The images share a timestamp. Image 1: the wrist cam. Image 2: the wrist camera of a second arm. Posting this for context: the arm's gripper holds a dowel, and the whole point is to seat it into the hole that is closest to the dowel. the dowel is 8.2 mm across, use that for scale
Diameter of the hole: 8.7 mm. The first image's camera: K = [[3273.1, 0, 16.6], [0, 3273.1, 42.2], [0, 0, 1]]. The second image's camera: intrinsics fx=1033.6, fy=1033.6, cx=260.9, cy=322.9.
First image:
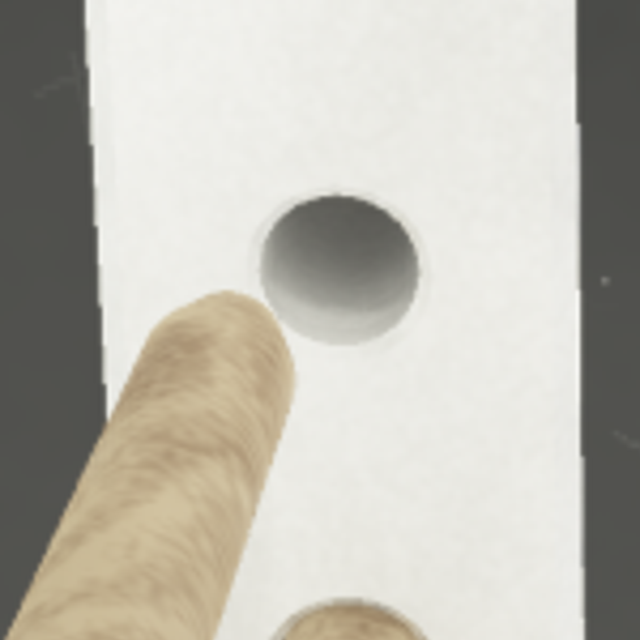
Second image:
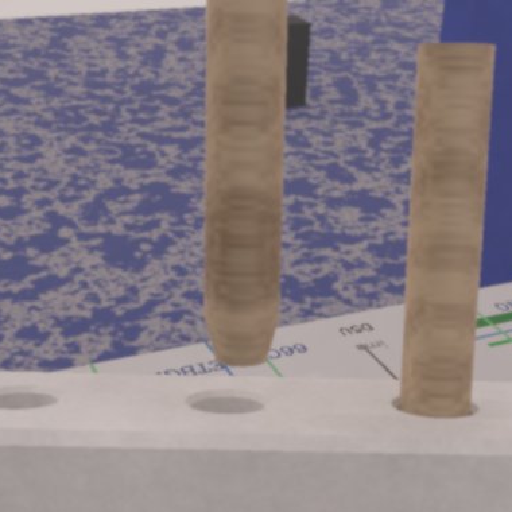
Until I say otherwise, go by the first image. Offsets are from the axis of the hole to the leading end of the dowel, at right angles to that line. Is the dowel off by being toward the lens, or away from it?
Away from the lens, 2.8 mm.
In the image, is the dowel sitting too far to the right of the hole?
No
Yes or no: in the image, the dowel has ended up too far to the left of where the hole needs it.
Yes
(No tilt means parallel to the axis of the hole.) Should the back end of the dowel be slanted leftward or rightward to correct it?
It should be slanted rightward.
